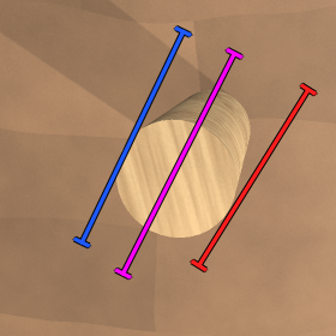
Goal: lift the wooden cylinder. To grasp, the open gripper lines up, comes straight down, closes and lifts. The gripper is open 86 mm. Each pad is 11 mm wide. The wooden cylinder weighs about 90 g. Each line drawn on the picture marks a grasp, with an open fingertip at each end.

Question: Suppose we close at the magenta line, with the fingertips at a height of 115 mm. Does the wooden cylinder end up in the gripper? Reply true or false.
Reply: true
